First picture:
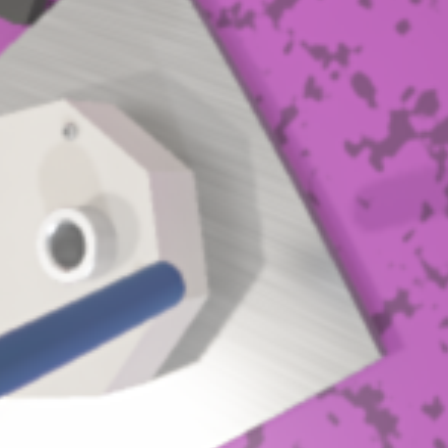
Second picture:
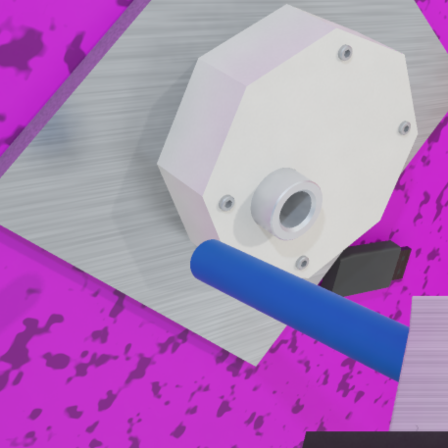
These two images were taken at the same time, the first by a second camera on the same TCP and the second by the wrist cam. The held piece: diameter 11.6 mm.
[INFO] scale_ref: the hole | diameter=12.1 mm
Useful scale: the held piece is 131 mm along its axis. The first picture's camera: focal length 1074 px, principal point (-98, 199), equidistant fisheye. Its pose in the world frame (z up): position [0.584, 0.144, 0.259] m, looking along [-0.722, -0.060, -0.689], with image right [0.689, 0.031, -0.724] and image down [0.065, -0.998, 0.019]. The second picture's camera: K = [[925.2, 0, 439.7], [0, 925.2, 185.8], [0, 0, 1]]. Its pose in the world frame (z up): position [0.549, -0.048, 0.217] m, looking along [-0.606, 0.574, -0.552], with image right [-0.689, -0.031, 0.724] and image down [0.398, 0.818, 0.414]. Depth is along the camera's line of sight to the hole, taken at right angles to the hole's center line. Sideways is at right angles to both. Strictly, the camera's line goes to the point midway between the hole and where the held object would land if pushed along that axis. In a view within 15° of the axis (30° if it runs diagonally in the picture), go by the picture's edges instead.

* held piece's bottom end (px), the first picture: (164, 284)
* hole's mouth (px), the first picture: (65, 245)
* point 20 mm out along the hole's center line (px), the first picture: (15, 249)
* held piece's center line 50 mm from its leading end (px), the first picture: (25, 354)
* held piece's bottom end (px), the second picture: (209, 260)
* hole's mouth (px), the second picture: (297, 211)
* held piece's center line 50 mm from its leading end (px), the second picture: (332, 320)
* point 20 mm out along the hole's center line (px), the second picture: (342, 241)
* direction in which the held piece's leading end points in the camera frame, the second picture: [-0.73, -0.22, 0.64]
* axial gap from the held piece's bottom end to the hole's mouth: 6.6 mm
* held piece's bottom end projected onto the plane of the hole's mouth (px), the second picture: (194, 249)
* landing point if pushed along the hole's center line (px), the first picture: (179, 281)
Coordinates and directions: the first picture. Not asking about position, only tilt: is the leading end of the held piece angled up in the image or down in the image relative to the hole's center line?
up
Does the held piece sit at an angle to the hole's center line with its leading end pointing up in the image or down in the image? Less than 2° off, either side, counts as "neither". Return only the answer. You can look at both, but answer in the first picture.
up
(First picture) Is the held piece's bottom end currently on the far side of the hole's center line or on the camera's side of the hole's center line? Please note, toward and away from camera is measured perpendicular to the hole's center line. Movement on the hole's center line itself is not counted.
camera's side
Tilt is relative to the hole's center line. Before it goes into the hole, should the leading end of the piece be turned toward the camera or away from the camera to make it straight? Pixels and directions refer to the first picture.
away
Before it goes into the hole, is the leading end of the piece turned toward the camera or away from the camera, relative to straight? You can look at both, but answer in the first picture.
toward
